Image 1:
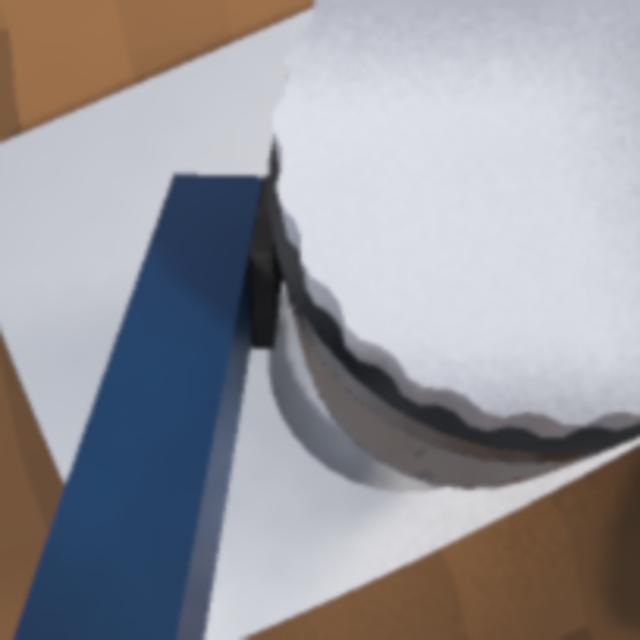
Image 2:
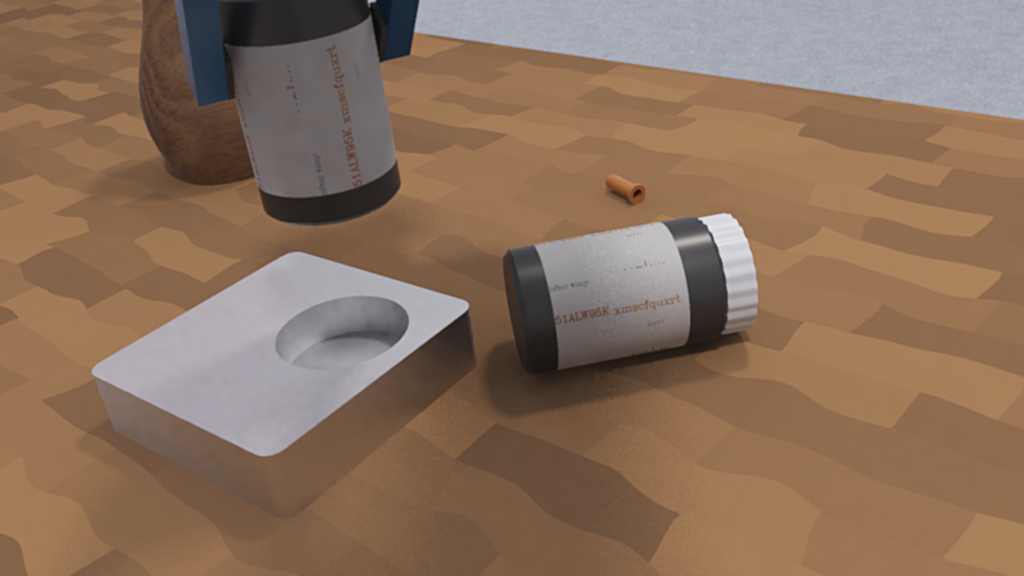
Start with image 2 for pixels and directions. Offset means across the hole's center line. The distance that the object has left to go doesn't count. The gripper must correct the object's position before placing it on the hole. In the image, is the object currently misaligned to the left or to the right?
To the right
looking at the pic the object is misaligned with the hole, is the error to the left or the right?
to the right
